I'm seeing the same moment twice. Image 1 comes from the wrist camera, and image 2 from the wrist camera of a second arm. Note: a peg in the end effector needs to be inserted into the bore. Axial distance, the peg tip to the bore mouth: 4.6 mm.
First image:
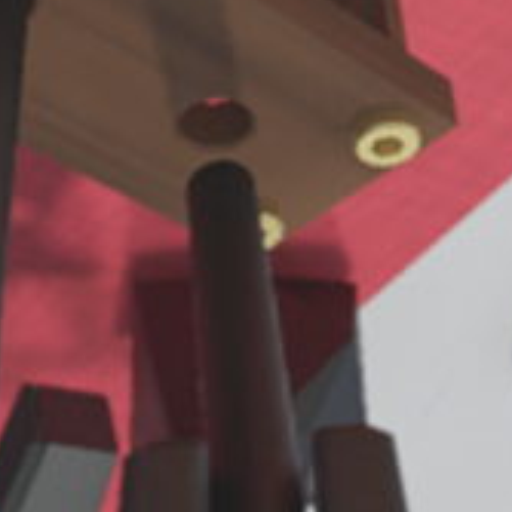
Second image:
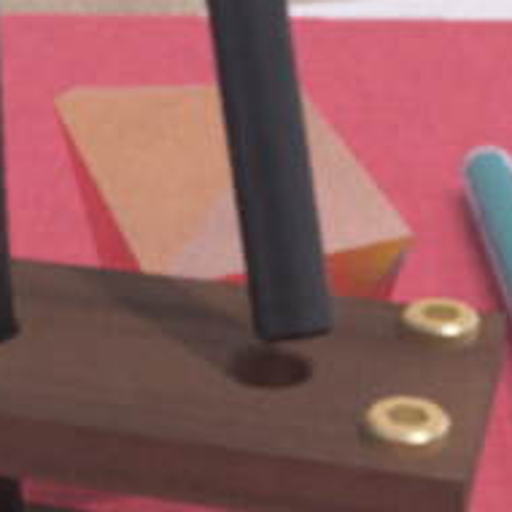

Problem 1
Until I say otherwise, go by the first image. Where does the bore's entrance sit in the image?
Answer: (216, 126)
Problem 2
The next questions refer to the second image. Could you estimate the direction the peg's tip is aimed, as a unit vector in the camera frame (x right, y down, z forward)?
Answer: [0.15, 0.99, 0.04]
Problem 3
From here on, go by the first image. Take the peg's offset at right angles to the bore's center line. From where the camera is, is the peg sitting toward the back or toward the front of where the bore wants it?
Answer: back
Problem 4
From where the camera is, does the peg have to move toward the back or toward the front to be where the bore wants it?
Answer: front
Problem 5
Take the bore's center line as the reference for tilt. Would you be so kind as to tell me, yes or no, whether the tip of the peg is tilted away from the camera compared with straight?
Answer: Yes
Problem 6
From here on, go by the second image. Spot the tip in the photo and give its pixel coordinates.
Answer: (295, 337)
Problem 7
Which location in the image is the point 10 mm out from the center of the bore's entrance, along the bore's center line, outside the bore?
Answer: (270, 264)
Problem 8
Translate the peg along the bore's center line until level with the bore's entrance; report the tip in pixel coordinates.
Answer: (294, 383)
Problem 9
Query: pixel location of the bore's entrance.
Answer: (269, 365)
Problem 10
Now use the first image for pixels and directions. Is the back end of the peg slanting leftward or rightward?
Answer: It slants rightward.
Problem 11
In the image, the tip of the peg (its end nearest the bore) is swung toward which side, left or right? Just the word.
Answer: left
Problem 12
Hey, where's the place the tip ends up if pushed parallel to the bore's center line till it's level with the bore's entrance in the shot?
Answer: (219, 149)
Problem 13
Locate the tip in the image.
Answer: (220, 187)
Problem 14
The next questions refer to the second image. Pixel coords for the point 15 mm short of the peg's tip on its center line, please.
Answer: (270, 166)
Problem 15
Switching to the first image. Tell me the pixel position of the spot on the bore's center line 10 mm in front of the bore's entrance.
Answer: (218, 210)
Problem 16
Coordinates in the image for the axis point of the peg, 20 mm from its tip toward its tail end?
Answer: (235, 311)
